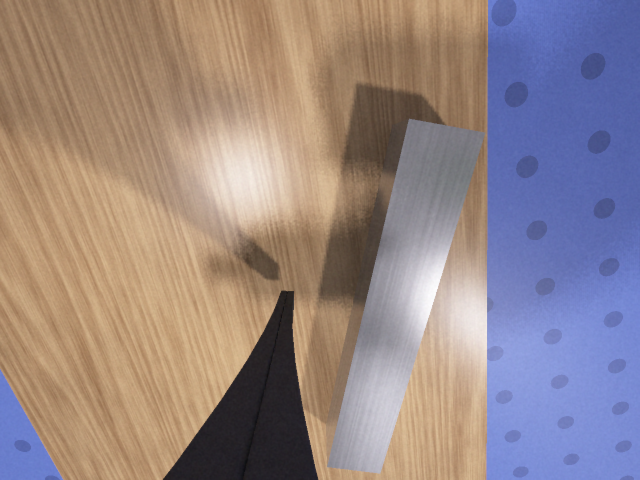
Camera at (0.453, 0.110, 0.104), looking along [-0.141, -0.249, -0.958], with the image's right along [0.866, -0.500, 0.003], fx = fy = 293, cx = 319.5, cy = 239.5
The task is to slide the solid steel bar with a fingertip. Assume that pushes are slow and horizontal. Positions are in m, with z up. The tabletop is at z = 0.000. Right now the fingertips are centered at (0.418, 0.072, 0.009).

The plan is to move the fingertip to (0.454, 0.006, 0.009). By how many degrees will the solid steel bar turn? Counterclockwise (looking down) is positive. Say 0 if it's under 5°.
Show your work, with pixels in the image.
The push goes from (287, 297) to (450, 386).
In the image, it goes mostly right.
The center of mass is at (385, 315).
The push's line passes below the center of mass.
Pushing right, below the center of mass, turns it counterclockwise.
Answer: 35

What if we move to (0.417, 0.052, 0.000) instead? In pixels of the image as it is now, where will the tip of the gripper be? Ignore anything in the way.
(314, 328)
